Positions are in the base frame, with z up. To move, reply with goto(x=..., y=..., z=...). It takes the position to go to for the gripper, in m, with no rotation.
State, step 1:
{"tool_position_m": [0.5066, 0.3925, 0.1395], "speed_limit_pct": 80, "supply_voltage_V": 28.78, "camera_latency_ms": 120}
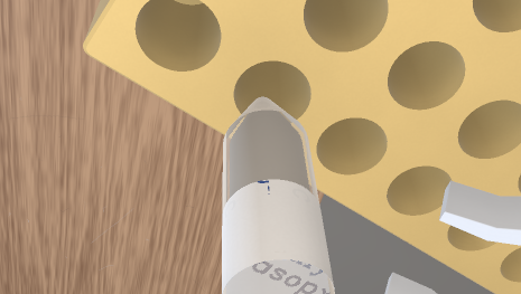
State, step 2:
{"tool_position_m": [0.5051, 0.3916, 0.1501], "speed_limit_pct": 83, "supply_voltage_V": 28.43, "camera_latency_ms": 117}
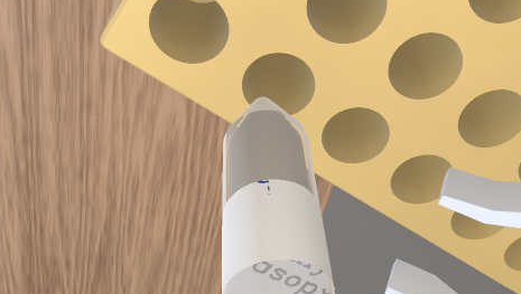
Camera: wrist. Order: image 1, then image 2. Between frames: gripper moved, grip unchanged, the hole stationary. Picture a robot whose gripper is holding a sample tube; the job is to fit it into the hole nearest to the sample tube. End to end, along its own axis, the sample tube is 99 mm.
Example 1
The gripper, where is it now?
[0.5051, 0.3916, 0.1501]
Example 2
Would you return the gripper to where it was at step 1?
goto(x=0.5066, y=0.3925, z=0.1395)
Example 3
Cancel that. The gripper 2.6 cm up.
goto(x=0.5051, y=0.3916, z=0.1761)
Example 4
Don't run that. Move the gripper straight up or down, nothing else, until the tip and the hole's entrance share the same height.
goto(x=0.5051, y=0.3916, z=0.1311)
